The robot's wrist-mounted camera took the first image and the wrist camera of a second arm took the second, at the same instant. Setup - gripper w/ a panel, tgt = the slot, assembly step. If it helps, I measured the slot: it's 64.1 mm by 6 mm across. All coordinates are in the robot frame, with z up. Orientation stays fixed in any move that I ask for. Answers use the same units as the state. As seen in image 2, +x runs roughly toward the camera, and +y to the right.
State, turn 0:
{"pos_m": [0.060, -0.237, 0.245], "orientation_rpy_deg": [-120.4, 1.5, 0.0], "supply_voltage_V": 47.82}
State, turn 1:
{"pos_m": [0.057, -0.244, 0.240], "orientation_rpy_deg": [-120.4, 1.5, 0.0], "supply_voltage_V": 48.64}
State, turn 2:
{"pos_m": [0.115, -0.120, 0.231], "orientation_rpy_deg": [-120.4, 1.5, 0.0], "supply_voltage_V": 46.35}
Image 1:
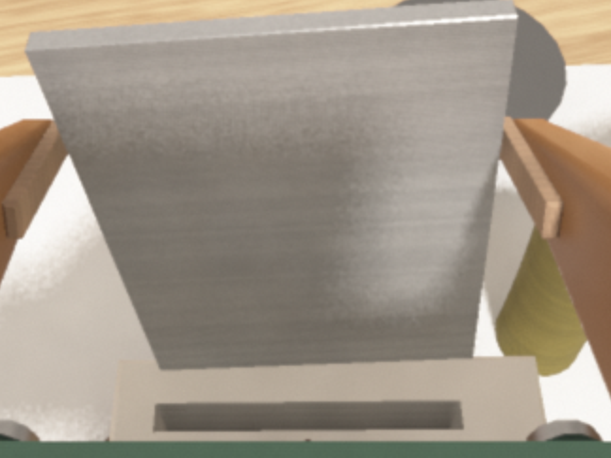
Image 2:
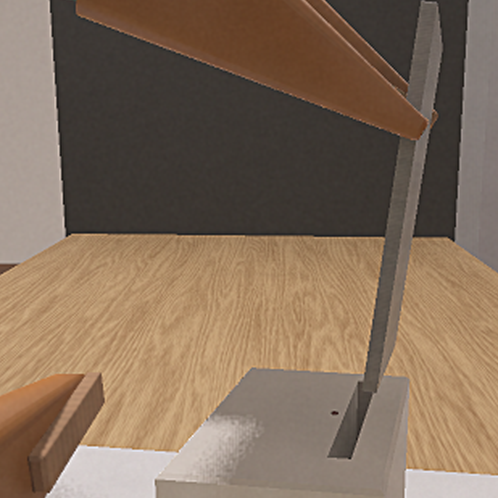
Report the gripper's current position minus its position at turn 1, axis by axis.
[0.058, 0.124, -0.009]
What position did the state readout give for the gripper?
[0.115, -0.120, 0.231]
